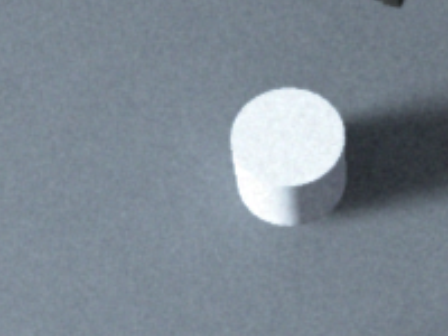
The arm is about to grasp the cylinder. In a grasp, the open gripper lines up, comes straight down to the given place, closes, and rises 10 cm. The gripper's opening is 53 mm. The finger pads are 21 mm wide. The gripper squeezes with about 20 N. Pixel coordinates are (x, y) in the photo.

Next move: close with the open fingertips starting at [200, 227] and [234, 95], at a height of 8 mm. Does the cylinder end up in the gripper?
No
